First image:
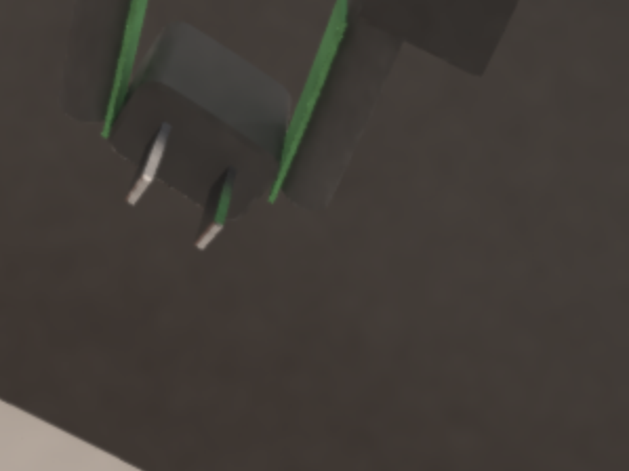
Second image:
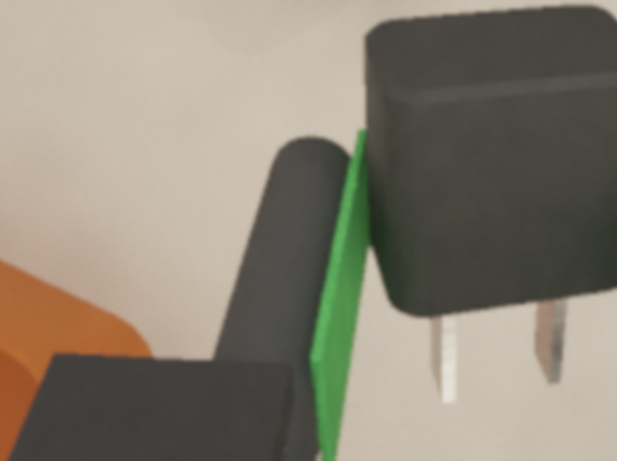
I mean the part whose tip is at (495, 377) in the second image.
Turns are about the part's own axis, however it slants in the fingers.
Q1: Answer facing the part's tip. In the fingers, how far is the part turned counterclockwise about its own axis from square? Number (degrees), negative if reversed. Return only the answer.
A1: -15
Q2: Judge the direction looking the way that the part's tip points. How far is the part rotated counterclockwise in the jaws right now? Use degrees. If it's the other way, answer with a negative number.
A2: 15
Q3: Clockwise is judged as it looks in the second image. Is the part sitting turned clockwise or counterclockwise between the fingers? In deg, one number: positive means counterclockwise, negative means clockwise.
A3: 15
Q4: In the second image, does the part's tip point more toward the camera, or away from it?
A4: Away
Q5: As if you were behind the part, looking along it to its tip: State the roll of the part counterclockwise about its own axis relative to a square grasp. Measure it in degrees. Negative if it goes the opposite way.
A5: 15
